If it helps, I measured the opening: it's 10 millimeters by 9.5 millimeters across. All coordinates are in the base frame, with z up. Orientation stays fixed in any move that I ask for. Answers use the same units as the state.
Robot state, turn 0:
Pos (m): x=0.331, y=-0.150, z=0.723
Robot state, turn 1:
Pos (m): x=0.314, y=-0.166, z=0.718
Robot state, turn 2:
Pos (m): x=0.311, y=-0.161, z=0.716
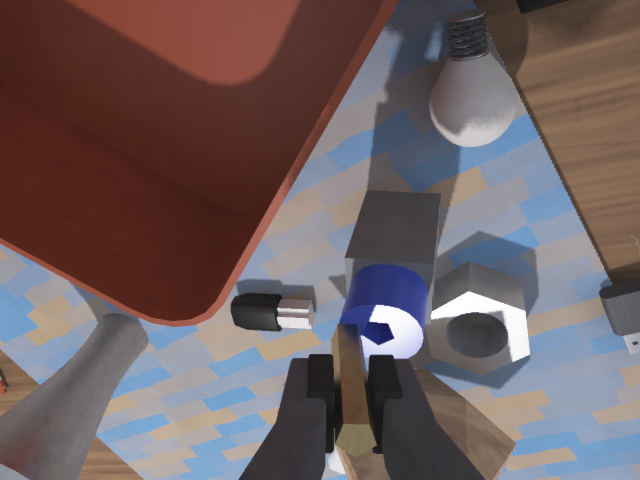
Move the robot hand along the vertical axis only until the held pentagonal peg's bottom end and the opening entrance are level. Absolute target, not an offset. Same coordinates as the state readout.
x=0.311, y=-0.161, z=0.714
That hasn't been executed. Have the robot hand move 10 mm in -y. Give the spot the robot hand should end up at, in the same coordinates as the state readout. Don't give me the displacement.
x=0.311, y=-0.171, z=0.716
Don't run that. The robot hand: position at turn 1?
x=0.314, y=-0.166, z=0.718
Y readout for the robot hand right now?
-0.161 m
